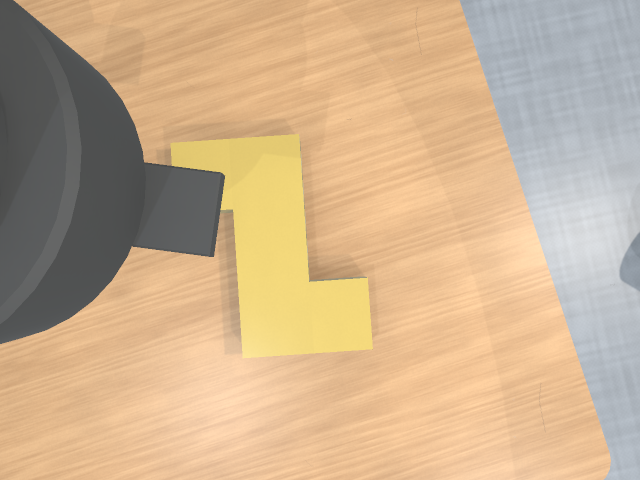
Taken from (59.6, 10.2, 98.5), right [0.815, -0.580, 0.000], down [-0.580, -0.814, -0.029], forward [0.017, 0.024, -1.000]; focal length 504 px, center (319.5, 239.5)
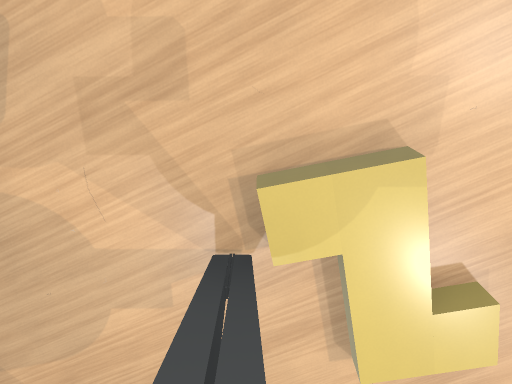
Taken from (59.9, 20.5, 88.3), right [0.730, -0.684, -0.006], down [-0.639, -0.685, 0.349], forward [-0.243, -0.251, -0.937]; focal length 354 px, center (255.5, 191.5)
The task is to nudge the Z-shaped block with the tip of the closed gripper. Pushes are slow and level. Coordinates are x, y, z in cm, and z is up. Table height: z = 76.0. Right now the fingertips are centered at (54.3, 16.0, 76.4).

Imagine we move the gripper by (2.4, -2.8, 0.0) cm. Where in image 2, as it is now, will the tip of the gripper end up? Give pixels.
(327, 267)

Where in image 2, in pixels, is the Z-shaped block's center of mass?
(382, 274)

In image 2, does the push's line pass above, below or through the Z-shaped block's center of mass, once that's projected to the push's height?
Through it

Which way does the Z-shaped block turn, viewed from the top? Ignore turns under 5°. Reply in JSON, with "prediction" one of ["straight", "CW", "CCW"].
{"prediction": "straight"}
